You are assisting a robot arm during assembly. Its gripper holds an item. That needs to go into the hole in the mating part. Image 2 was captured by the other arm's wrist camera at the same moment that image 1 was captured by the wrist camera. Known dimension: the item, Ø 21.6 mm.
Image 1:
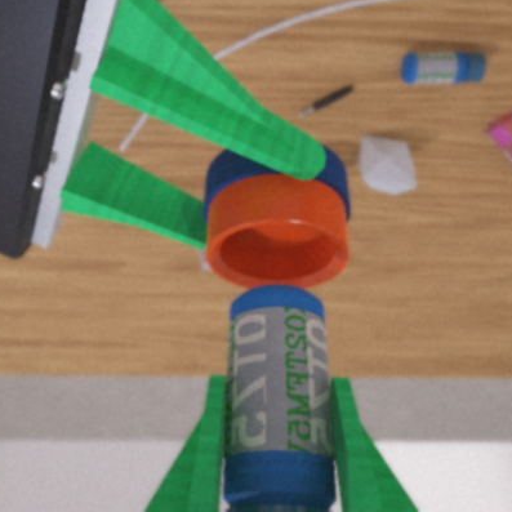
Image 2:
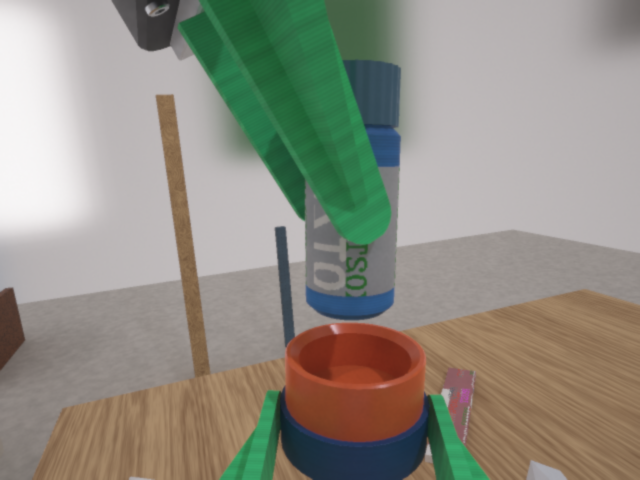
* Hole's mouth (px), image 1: [276, 260]
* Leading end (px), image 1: [276, 301]
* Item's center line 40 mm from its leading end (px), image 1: [279, 495]
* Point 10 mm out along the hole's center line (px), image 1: [277, 297]
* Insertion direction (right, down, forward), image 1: [0.03, -0.82, 0.57]
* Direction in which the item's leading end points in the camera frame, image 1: [0.03, -0.82, 0.57]
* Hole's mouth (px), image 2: [354, 349]
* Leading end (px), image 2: [349, 306]
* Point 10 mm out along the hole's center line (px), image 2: [355, 312]
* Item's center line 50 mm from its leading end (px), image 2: [353, 92]
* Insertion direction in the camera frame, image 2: [-0.01, 0.98, 0.21]
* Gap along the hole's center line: 12 mm
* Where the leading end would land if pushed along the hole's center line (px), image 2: [348, 351]
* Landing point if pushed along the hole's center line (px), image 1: [276, 256]
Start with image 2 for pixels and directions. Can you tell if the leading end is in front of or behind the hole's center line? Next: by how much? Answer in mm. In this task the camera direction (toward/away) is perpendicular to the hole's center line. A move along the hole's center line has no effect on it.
In front, 1 mm
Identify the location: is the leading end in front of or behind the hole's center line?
In front
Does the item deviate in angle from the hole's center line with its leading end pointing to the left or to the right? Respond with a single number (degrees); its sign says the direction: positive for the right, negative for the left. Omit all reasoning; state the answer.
0.0
